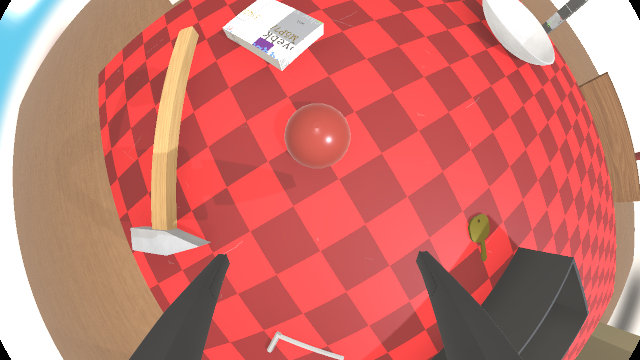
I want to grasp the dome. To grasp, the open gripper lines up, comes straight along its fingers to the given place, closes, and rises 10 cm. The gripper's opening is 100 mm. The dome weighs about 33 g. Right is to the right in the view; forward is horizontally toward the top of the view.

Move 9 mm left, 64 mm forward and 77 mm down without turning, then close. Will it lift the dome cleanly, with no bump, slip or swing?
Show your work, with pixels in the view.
Open fingertips: (254, 163) and (369, 161)
Their height above the table: 9 mm
Way in: clear.
The fingers overlap it by 6 mm from their tips.
They meet a corner or a slope.
That's too steep for friction to hold.
Answer: No.

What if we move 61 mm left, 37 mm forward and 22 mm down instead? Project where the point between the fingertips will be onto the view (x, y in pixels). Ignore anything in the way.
(225, 189)

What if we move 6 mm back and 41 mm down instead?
(322, 254)

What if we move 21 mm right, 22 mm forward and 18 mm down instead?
(359, 216)

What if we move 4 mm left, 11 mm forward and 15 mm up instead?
(313, 246)

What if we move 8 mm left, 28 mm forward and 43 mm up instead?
(295, 210)

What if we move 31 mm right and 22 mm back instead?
(381, 298)

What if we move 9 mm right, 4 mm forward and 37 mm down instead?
(336, 241)
